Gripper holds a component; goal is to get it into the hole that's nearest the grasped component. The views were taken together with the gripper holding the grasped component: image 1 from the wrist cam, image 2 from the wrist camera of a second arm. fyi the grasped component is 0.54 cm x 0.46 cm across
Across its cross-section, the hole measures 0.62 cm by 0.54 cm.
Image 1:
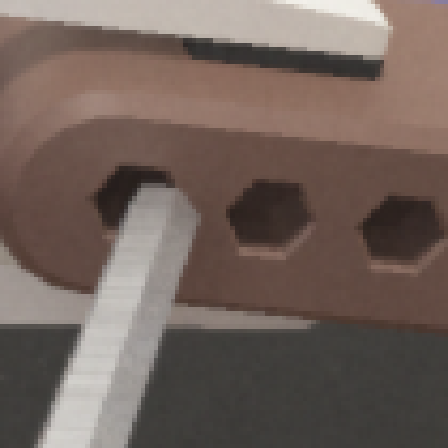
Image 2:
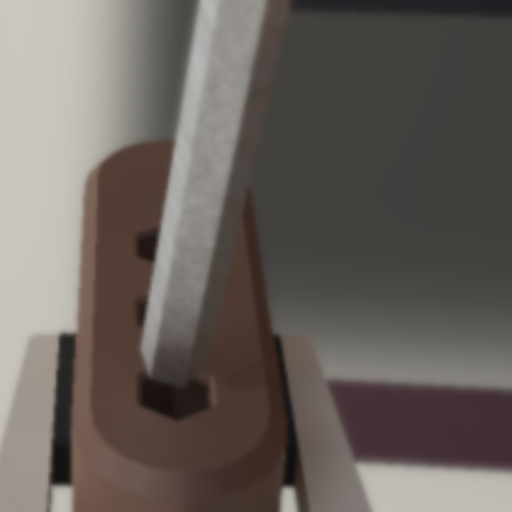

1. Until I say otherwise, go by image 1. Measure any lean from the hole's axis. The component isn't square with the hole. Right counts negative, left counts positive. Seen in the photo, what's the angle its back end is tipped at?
18.0°

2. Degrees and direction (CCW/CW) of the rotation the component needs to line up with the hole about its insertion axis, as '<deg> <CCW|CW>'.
16.2 CW

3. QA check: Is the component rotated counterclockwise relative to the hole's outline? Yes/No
Yes

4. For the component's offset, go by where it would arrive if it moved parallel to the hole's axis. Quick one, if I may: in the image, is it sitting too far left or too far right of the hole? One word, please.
right
